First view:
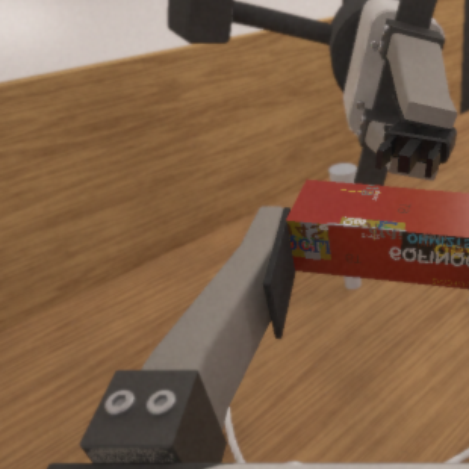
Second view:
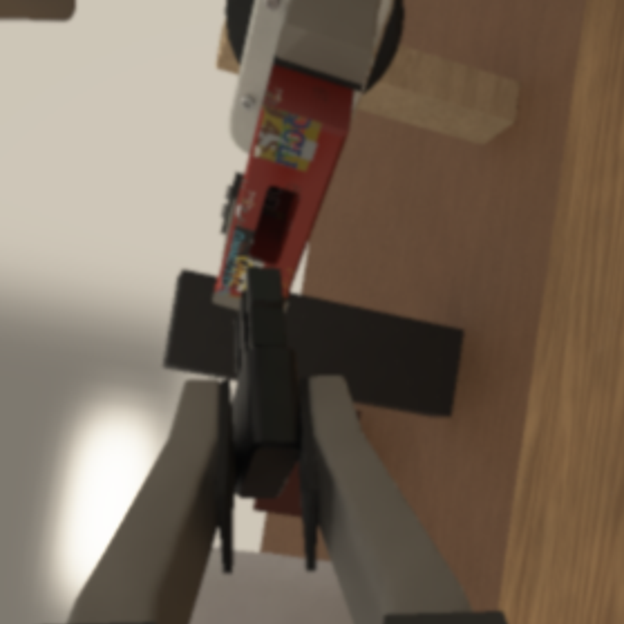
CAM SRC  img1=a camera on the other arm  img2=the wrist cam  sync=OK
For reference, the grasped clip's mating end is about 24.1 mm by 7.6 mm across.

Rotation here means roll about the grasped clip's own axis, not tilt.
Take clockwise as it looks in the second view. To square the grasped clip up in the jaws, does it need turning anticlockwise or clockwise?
anticlockwise

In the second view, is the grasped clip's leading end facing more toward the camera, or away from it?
away
